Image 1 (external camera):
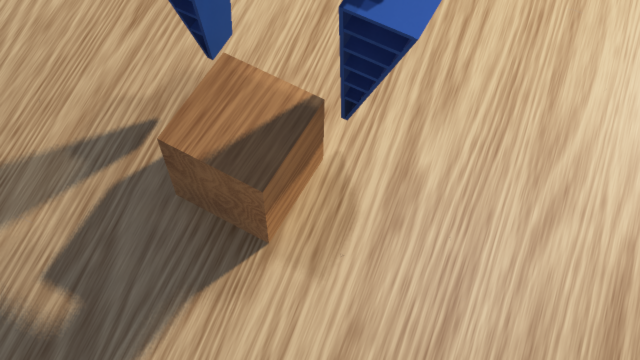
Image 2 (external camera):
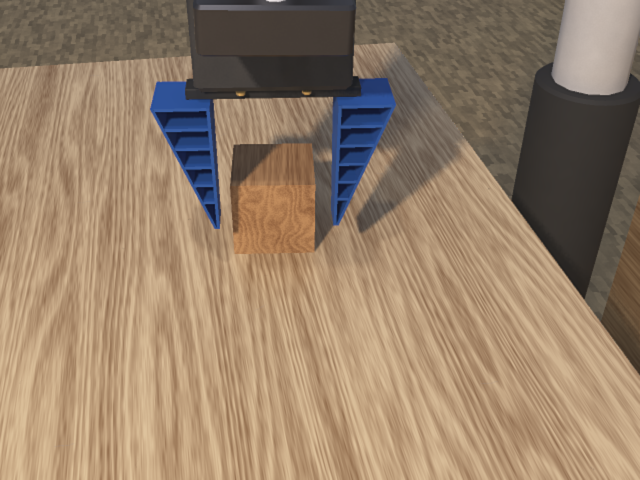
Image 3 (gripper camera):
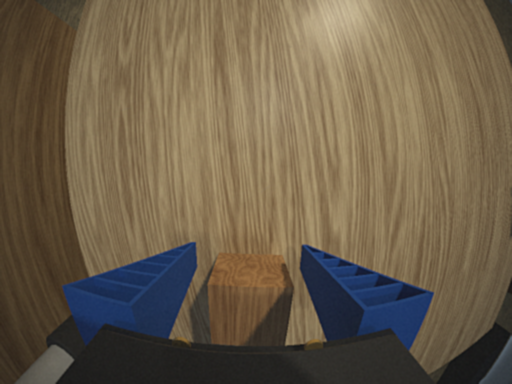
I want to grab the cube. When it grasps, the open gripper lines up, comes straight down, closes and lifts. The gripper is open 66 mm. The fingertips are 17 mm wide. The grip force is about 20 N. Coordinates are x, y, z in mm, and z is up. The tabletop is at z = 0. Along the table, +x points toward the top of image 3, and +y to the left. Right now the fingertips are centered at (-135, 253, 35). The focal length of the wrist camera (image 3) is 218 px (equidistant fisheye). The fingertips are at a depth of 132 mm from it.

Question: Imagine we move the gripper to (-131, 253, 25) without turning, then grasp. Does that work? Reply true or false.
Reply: false

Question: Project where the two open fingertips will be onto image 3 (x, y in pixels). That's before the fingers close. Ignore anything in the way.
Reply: (199, 243) and (297, 245)

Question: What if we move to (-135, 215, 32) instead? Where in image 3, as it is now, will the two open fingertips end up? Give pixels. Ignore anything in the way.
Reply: (257, 254) and (353, 251)

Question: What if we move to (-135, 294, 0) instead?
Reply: (158, 236) and (238, 240)

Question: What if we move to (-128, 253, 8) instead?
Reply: (204, 231) and (293, 233)

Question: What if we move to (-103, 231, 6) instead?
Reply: (233, 198) and (322, 199)
